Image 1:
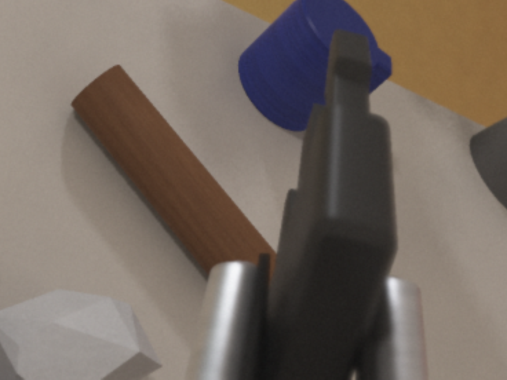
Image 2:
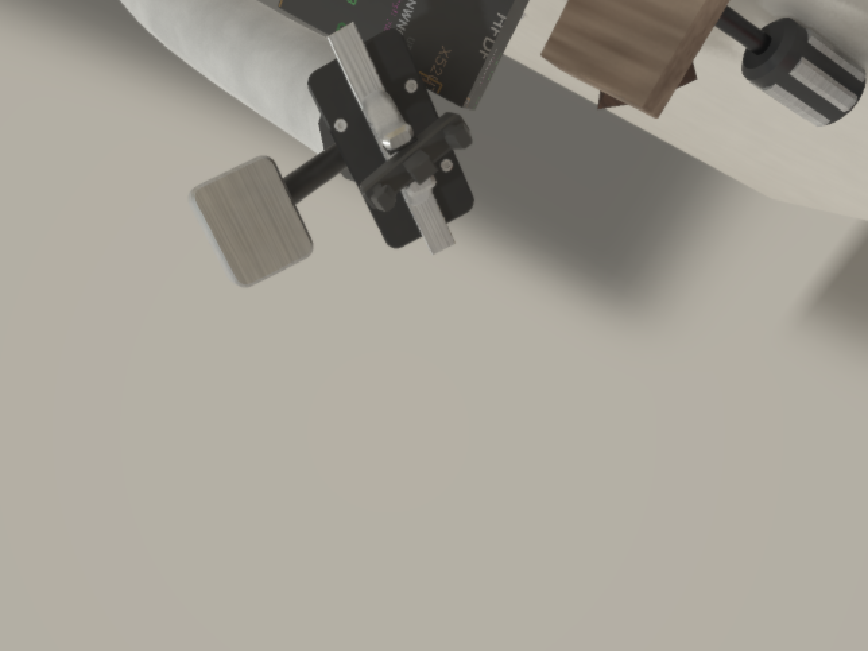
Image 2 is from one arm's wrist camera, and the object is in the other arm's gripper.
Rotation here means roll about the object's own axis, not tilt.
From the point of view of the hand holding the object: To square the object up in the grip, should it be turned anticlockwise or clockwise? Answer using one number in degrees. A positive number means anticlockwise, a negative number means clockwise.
11

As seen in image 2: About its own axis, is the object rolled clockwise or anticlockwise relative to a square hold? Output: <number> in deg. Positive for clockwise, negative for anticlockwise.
-11

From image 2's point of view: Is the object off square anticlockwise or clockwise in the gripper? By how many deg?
11 degrees anticlockwise
